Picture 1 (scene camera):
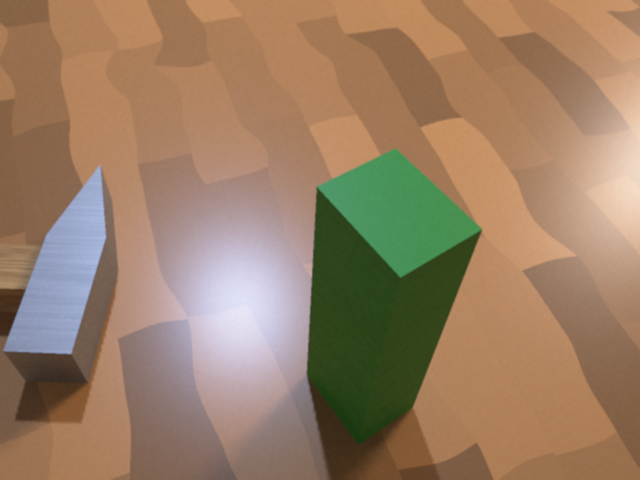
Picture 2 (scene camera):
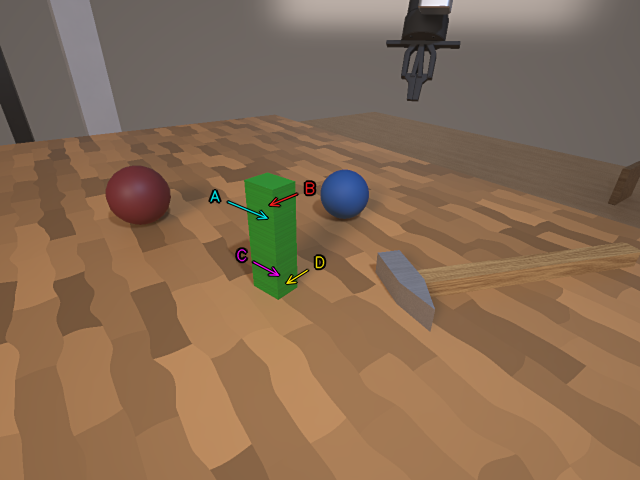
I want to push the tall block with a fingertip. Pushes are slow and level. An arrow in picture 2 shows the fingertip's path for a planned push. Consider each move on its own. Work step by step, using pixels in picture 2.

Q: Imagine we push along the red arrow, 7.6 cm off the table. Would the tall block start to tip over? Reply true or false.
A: Center of mass: (272, 237)
Path: (296, 194) to (270, 205)
The push is 7.6 cm up, and the edge of the base is 1.2 cm past the center of mass.
Tipping takes table friction over about 0.2, and most tables have more.
Answer: true

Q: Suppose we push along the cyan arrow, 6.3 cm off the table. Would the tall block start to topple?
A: Center of mass: (272, 237)
Path: (228, 201) to (266, 218)
The push is 6.3 cm up, and the edge of the base is 1.5 cm past the center of mass.
Tipping takes table friction over about 0.2, and most tables have more.
Answer: Yes.
